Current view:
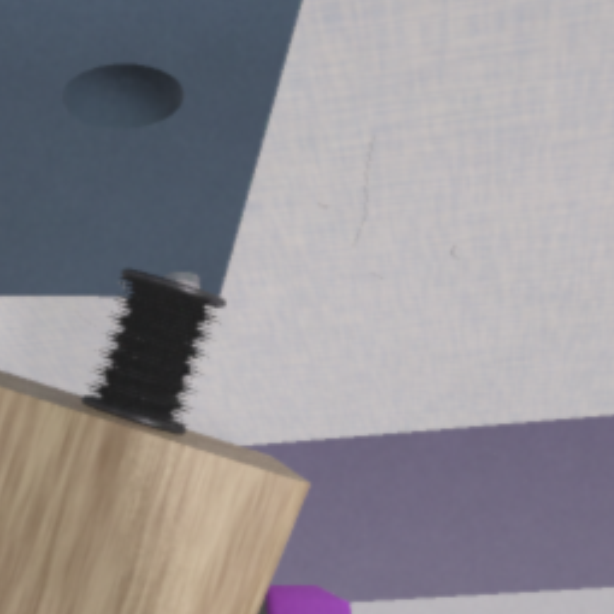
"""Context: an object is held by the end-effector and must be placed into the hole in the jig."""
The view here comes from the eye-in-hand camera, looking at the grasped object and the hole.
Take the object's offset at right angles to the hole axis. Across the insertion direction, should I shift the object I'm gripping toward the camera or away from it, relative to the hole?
I should shift it away from the camera.
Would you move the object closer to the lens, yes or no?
No
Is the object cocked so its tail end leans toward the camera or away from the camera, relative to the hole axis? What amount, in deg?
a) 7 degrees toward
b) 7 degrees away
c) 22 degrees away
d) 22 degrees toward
c
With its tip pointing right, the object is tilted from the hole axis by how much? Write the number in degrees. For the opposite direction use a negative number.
19
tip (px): [174, 283]
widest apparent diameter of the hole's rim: 122 px
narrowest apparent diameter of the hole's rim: 64 px
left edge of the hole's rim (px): [62, 99]
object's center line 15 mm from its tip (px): [123, 447]
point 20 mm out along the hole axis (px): [126, 291]
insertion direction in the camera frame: [0.00, -0.92, 0.40]
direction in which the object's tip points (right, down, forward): [0.30, -0.95, 0.01]
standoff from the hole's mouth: 20.1 mm
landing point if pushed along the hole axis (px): [168, 86]
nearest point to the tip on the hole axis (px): [126, 292]
